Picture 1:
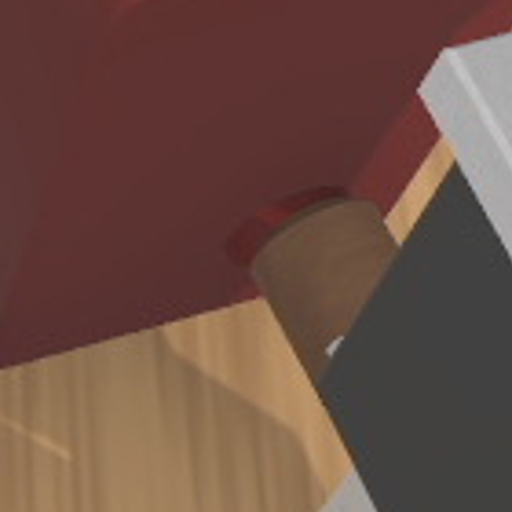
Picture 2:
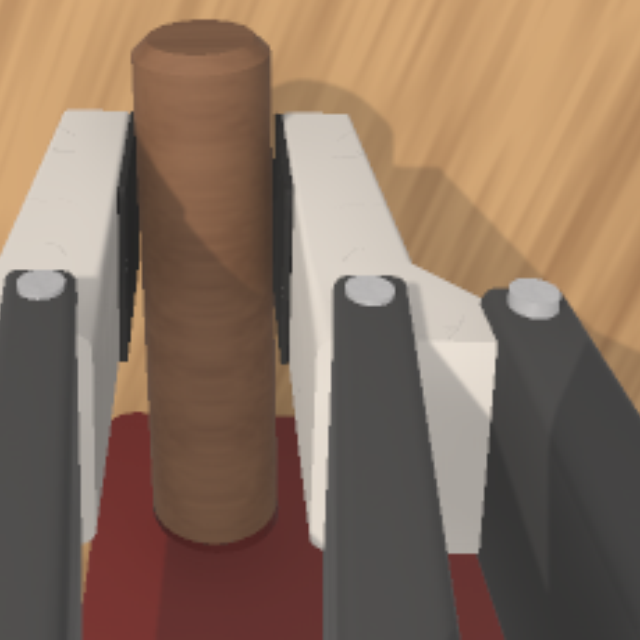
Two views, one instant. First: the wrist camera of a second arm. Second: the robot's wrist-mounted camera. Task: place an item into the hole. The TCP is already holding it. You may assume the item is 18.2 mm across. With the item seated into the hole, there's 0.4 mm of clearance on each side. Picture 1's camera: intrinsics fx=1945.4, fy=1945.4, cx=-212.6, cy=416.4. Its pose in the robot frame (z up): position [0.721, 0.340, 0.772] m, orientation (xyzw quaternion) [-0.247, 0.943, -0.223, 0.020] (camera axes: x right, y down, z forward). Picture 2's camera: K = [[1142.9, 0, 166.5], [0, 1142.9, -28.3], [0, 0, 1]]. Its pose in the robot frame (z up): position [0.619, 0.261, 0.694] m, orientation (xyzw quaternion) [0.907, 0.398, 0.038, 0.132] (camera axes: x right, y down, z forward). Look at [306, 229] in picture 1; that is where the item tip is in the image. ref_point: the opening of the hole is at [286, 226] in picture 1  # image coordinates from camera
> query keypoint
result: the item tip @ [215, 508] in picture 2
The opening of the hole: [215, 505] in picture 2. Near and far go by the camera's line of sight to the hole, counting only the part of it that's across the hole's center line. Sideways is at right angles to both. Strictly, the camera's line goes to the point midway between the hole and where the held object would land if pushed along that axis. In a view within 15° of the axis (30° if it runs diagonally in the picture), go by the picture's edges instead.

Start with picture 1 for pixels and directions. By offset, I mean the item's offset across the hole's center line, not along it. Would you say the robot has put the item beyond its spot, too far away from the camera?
No
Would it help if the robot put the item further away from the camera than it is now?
Yes
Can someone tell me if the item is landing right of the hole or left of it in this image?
It's landing right of it.
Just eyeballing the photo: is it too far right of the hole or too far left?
It's too far right.
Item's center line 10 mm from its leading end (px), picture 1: [341, 290]
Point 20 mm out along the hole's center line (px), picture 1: [350, 351]
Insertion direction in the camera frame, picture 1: [-0.32, -0.86, 0.39]
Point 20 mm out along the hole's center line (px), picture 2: [217, 391]
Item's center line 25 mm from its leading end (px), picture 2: [210, 360]
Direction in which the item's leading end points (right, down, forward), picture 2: [0.04, 0.96, 0.27]
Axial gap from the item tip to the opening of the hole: 3.0 mm
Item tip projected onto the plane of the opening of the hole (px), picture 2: [215, 525]
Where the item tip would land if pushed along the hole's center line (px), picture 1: [297, 210]
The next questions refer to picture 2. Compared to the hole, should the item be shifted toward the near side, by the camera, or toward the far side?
Toward the far side, 4.1 mm.
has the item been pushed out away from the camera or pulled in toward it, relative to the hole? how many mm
pulled in toward the camera, 4.1 mm
